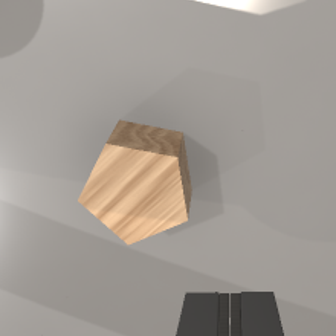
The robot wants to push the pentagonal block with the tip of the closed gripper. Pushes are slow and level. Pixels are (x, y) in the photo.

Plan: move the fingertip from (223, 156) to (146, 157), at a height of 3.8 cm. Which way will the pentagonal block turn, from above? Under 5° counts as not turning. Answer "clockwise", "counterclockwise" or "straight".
counterclockwise
